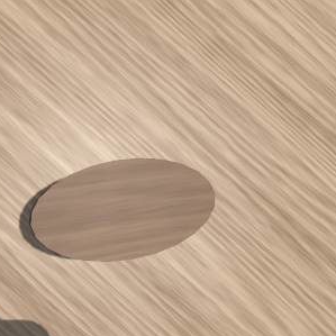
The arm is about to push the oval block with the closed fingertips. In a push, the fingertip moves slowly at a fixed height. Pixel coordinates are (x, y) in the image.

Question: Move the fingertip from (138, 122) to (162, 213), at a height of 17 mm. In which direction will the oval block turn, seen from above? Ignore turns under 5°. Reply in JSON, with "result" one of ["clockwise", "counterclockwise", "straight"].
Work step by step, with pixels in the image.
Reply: In the image, it goes mostly down.
The center of mass is at (116, 209).
The push's line passes right of the center of mass.
Pushing down, right of the center of mass, turns it clockwise.
Answer: {"result": "clockwise"}
